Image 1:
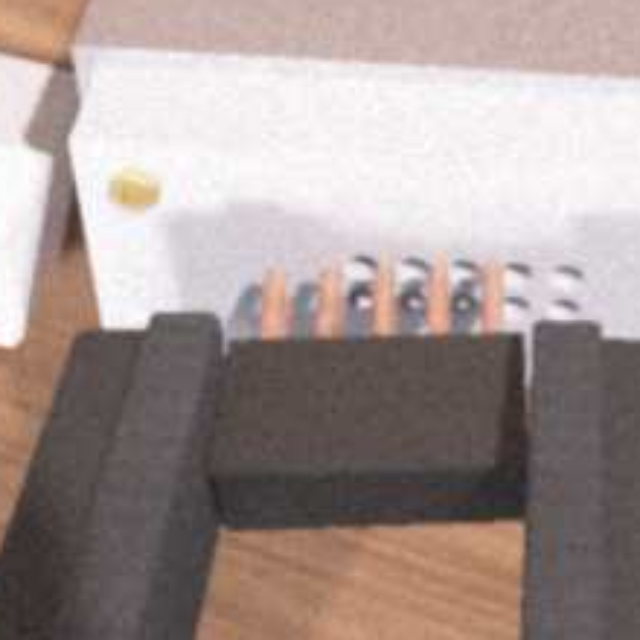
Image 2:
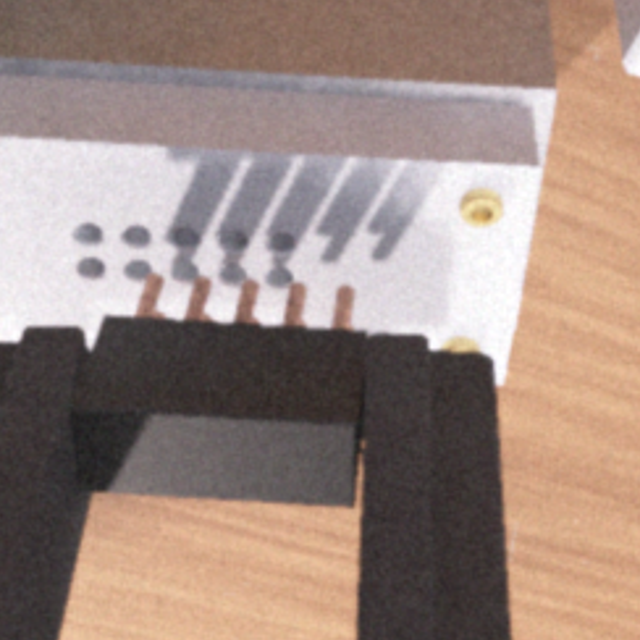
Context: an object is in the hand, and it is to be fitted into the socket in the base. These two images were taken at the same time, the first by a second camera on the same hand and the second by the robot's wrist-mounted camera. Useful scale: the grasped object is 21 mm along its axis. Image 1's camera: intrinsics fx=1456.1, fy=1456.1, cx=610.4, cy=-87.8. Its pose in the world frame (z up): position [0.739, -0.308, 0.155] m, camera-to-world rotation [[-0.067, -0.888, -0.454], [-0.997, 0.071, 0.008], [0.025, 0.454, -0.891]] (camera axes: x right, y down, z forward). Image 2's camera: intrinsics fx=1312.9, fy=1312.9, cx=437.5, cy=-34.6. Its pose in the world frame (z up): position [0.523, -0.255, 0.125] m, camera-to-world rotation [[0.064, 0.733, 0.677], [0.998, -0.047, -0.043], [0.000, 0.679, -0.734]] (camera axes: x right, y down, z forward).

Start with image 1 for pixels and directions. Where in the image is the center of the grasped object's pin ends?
[386, 284]
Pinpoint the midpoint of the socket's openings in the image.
[463, 289]
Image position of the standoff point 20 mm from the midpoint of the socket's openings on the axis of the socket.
[447, 469]
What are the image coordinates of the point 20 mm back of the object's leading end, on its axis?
[374, 485]
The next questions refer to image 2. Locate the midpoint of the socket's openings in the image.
[185, 256]
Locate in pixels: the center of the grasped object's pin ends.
[251, 304]
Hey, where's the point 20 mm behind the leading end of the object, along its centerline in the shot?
[217, 449]
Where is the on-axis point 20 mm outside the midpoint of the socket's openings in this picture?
[155, 411]
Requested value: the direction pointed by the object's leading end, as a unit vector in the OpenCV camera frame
[0.03, -0.45, 0.89]
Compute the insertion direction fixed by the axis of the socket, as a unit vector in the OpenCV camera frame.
[-0.02, -0.55, 0.84]
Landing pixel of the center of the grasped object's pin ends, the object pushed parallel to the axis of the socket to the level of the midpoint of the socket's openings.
[253, 283]
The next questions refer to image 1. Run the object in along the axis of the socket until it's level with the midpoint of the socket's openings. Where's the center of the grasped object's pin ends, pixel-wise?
[389, 261]
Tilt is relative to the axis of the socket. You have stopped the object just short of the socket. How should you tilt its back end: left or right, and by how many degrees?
Left, 3.7°
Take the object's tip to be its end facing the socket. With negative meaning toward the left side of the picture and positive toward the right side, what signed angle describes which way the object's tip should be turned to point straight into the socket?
+3.7°
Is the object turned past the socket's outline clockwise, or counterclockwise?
counterclockwise
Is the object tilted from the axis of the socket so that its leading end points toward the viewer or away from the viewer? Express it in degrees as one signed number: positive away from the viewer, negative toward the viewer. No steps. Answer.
-6.1
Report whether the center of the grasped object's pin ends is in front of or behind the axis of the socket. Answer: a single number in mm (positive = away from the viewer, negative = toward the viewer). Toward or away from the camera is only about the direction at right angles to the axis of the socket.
-3.2
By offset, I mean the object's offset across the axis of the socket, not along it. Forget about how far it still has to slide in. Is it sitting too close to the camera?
Yes
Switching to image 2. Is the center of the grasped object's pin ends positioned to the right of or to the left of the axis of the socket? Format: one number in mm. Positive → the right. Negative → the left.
+7.7
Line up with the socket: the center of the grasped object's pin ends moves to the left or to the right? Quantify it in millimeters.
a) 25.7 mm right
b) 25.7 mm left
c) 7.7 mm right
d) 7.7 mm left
d
